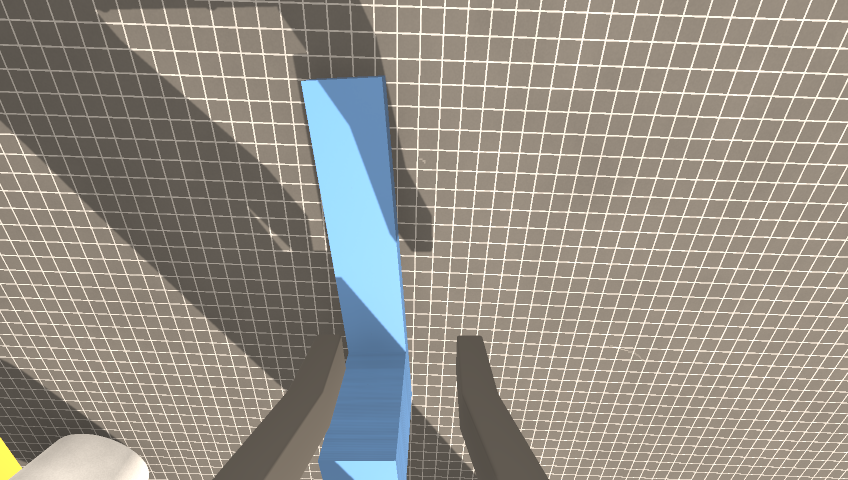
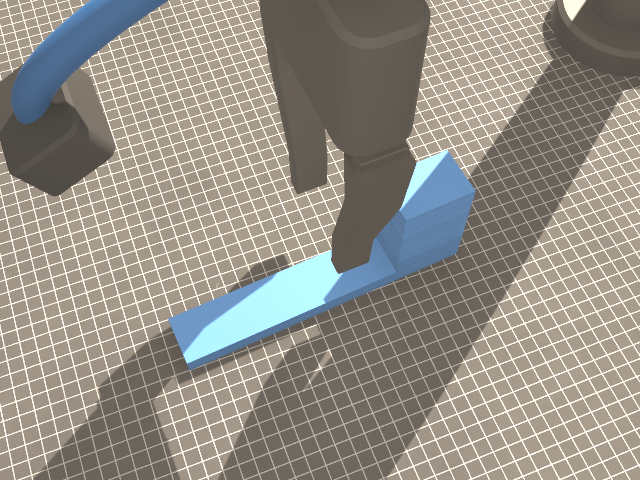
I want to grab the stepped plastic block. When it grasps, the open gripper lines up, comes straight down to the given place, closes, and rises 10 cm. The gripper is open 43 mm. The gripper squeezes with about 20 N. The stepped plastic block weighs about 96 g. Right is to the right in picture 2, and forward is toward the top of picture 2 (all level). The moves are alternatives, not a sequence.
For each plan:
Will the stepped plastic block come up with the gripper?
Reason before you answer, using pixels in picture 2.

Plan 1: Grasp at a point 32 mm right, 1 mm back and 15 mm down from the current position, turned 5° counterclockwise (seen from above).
Open fingertips: (367, 207) and (409, 267)
Their height above the table: 25 mm
Way in: clear.
The fingers overlap it by 39 mm from their tips.
Width at the pads: 27 mm
Once gripped, the pads press on it head-on.
Weight: about 96 g
Center of mass: (375, 244), 9 mm horizontally from the middle of where it's gripped
The pads can hold that.
Answer: Yes.

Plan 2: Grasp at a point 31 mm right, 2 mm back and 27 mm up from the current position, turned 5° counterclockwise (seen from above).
Open fingertips: (369, 164) and (415, 228)
Their height above the table: 67 mm
Way in: clear.
Between the pads: nothing. They close 2 mm short of it.
Answer: No.
